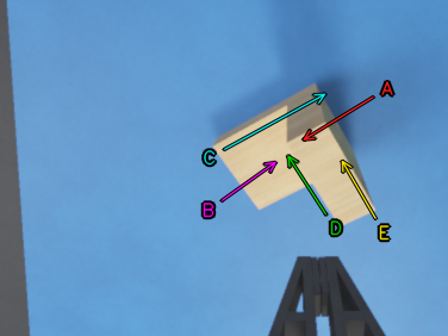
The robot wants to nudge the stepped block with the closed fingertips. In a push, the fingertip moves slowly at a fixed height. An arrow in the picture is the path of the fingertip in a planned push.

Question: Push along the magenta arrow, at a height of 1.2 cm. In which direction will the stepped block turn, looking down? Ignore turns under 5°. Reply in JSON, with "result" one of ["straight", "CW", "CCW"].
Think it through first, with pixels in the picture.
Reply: The push goes from (221, 200) to (275, 162).
In the picture, it goes mostly right.
The center of mass is at (305, 151). Projected to the push's height, it's at (305, 142).
The push's line passes through the center of mass.
Pushing right, through the center of mass, slides it with almost no turn.
Answer: {"result": "straight"}
